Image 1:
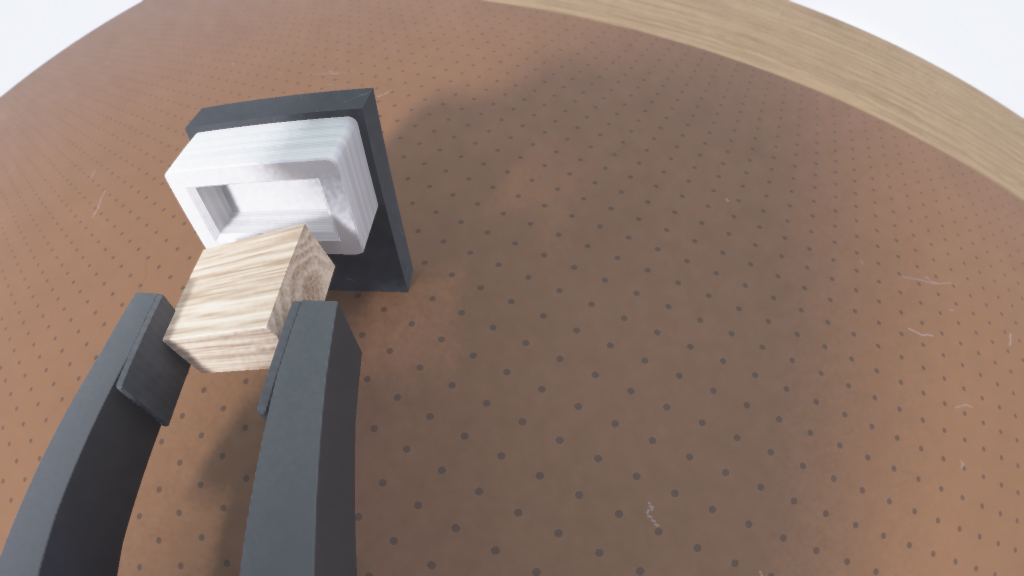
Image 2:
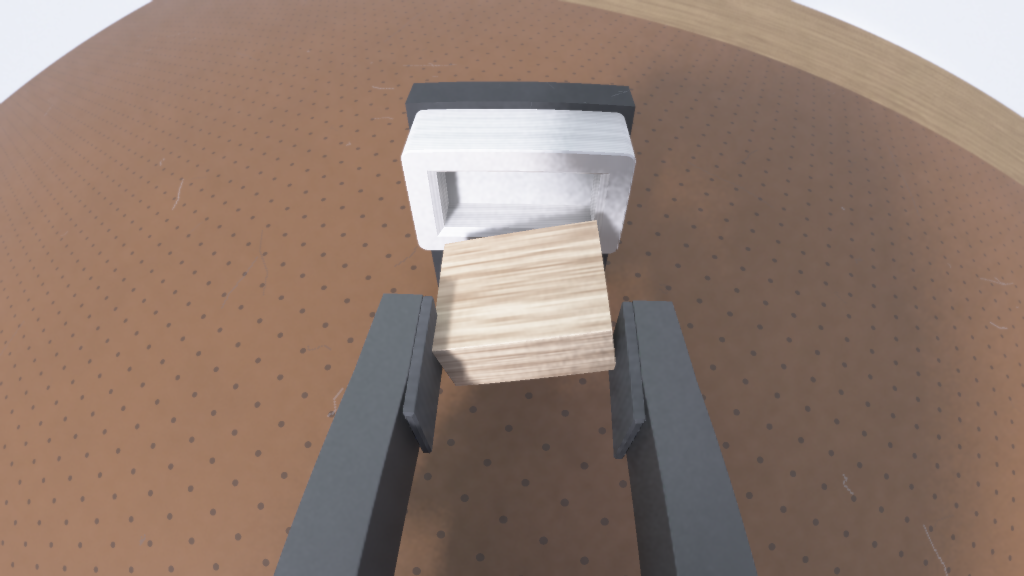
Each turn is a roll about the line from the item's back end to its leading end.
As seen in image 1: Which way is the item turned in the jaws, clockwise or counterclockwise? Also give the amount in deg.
13 degrees counterclockwise
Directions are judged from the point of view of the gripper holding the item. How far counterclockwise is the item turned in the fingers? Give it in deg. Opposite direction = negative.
13
